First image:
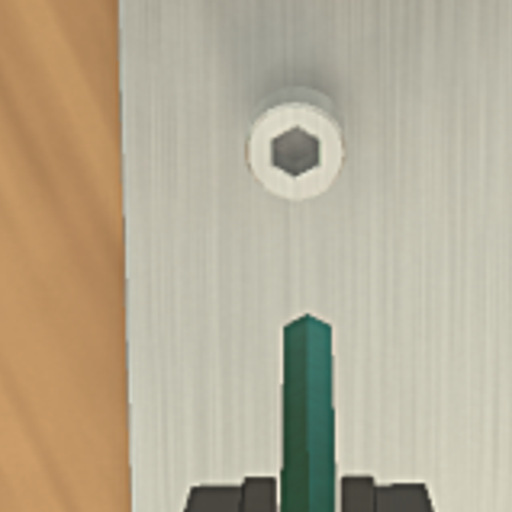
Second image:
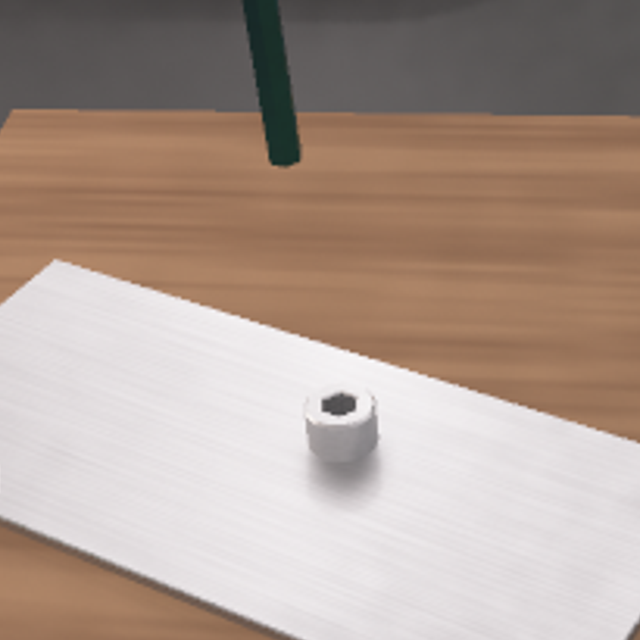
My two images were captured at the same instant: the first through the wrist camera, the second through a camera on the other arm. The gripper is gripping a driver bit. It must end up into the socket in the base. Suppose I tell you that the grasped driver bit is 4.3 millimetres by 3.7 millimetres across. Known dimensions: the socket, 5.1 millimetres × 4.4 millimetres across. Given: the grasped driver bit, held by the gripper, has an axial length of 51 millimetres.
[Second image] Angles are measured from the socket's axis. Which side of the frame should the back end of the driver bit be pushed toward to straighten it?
Right
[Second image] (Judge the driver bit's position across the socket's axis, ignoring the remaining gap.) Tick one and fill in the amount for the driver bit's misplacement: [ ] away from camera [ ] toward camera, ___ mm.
Away from camera, 0.7 mm
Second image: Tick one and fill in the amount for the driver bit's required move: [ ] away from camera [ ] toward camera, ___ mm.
Toward camera, 0.7 mm
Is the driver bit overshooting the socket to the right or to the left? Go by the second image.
left
